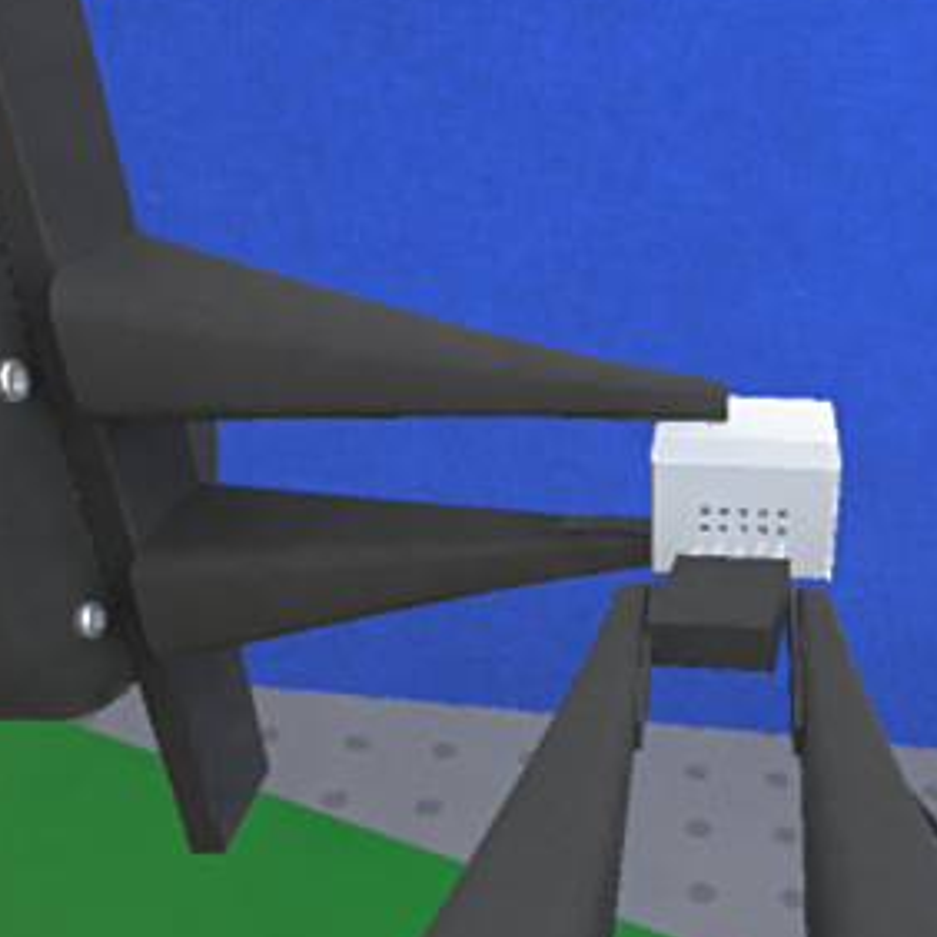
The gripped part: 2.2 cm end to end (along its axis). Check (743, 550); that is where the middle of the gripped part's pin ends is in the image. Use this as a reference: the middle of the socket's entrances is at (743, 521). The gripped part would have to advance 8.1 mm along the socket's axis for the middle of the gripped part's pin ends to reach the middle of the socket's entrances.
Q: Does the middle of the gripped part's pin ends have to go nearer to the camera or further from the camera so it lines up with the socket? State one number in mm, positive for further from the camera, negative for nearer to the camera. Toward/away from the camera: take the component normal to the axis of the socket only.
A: 0.1
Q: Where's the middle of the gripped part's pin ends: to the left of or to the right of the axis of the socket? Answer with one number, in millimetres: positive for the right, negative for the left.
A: 0.1
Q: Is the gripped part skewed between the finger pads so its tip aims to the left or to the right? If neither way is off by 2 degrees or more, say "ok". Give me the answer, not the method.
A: Right
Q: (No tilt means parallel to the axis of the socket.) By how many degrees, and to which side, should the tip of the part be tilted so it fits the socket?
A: 9° to the left
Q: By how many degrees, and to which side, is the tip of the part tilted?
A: 9° to the right
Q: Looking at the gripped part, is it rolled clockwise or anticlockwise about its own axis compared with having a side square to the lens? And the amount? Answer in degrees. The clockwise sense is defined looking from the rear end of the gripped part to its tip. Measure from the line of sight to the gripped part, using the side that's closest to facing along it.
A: 19 degrees anticlockwise
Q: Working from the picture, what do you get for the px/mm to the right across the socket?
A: 7.5
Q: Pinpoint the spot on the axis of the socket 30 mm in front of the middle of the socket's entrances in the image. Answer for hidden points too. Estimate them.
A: (741, 648)
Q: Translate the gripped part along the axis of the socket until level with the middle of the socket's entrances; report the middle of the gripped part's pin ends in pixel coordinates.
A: (743, 521)
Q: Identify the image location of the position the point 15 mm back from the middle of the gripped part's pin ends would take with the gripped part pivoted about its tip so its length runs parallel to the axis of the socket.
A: (742, 614)
